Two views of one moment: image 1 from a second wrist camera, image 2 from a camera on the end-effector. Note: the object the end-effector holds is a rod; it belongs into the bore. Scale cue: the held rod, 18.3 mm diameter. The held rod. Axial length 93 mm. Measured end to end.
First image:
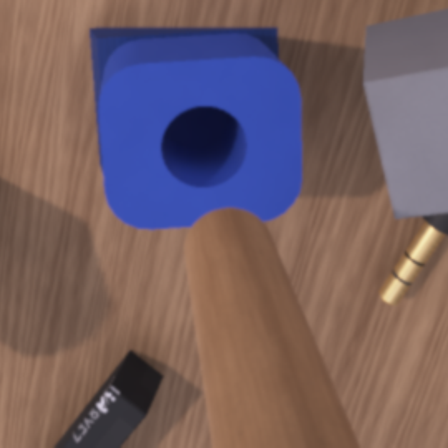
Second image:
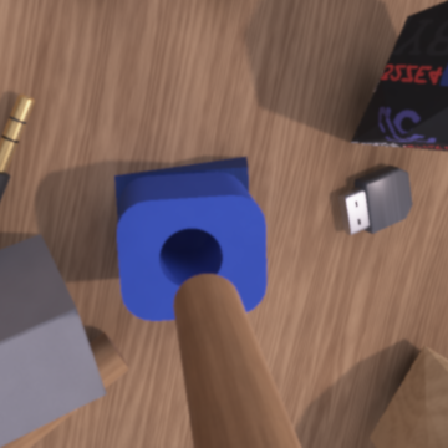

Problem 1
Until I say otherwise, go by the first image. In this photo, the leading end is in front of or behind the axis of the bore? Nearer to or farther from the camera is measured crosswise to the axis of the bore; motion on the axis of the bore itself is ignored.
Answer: Behind
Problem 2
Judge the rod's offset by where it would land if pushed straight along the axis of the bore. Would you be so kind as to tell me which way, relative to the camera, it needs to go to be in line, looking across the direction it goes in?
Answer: Toward the camera
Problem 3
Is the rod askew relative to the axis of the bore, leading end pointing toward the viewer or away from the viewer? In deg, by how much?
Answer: 0 degrees
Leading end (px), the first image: [228, 249]
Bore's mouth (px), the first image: [204, 147]
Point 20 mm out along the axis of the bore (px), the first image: [212, 175]
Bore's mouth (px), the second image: [191, 258]
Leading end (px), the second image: [206, 304]
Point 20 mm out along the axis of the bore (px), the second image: [197, 283]
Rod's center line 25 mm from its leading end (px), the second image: [221, 359]
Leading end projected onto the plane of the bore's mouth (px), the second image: [189, 242]
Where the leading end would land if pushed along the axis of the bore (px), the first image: [205, 168]
